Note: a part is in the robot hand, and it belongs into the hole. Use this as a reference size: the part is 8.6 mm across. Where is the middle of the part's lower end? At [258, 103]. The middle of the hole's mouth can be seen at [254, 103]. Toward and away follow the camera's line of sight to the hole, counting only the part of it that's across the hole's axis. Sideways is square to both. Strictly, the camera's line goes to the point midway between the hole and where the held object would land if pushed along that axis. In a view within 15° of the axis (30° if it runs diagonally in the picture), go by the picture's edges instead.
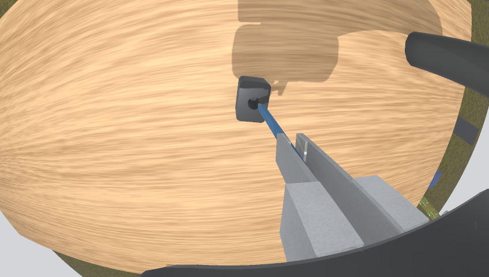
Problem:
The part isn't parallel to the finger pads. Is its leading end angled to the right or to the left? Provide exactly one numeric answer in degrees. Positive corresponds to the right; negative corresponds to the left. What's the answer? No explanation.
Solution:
-6.5

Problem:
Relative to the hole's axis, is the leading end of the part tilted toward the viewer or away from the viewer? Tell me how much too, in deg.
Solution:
toward, 2.0°

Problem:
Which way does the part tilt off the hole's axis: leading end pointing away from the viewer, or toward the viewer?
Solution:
toward

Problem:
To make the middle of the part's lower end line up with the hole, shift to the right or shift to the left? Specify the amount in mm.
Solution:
left, 4.4 mm

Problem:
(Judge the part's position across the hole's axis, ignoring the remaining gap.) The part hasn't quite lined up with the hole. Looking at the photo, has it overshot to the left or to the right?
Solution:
It has overshot to the right.

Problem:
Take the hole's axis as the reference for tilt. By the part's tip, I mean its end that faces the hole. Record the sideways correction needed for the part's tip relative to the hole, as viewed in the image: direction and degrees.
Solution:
Right, 3.8°

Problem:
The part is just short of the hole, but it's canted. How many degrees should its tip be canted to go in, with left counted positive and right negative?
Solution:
-3.8°
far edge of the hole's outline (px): [256, 109]
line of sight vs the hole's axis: 19.5°
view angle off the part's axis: 22.3°
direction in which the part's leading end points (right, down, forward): [-0.15, -0.48, 0.87]
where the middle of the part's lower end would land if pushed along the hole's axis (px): [257, 102]
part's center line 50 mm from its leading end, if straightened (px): [265, 120]
